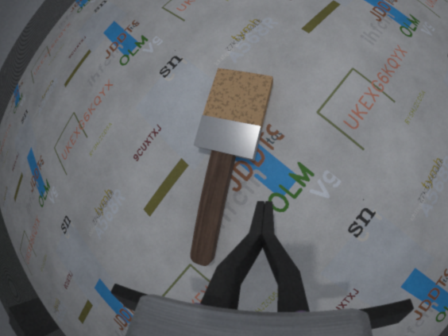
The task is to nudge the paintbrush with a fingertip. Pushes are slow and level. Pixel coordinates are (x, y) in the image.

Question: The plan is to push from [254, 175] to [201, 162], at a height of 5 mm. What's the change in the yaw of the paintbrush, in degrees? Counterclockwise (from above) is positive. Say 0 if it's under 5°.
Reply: -25
